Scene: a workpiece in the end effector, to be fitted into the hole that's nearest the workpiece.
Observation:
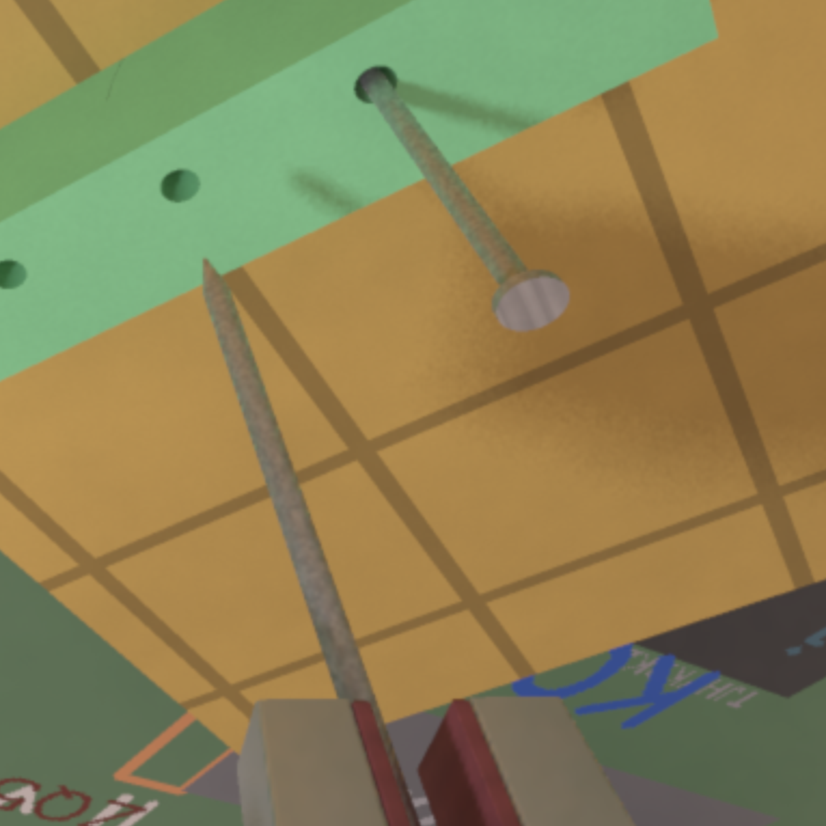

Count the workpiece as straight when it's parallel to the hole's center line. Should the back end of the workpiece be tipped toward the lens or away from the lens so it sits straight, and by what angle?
Toward the lens, 18.3°
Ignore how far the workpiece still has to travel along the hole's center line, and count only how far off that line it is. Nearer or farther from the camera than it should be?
nearer
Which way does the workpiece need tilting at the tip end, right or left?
Right
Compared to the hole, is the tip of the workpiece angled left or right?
Left.
